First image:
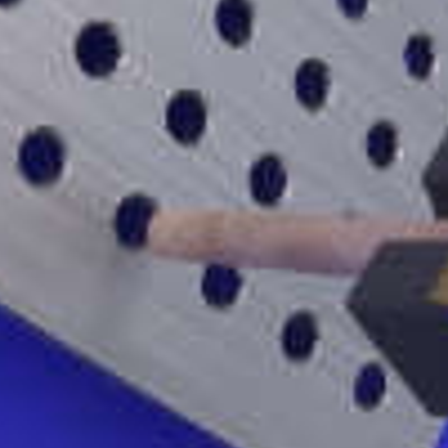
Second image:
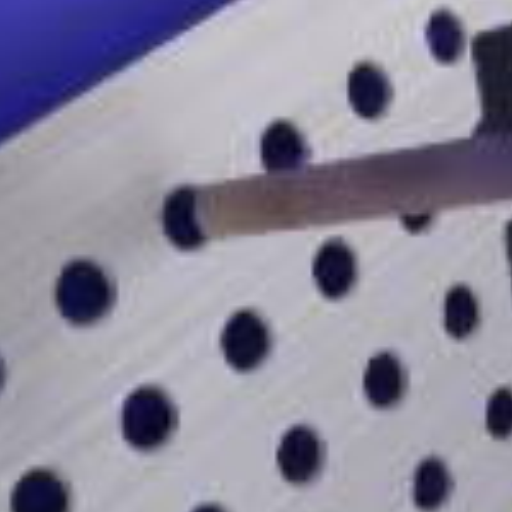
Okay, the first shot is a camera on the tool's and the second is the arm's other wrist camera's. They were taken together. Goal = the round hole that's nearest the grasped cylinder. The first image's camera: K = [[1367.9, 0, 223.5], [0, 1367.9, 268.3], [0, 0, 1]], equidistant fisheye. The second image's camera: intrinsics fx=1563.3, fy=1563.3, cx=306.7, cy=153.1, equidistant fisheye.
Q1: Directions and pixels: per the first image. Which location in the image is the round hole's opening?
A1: [139, 224]
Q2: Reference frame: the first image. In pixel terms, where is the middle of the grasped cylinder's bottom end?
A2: [168, 235]
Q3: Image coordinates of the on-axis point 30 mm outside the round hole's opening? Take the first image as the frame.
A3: [325, 224]
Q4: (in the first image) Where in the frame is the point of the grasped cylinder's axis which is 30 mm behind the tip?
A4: [352, 247]
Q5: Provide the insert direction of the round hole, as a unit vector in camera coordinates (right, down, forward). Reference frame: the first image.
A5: [-0.61, -0.03, 0.79]
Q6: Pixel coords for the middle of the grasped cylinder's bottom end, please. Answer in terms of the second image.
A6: [217, 211]
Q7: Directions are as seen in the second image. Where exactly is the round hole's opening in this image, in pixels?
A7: [190, 218]
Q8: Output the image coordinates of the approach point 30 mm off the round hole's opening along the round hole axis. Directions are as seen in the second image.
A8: [419, 207]
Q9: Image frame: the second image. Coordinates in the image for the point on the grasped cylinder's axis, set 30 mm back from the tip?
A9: [460, 173]
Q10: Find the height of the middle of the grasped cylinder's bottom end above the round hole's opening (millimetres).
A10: 5 mm
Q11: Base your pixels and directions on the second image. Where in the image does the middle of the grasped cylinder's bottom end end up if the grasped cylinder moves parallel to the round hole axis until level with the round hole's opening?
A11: [181, 212]
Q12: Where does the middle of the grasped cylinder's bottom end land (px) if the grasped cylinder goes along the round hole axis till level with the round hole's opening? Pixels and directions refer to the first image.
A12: [139, 234]
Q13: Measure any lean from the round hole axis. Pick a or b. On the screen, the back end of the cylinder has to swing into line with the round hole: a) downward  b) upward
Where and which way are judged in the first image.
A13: b
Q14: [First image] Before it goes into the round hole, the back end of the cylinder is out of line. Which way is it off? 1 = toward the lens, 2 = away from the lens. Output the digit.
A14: 1
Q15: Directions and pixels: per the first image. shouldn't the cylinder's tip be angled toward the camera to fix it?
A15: yes
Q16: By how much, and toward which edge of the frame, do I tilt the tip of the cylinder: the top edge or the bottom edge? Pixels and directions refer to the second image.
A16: 4° toward the top edge
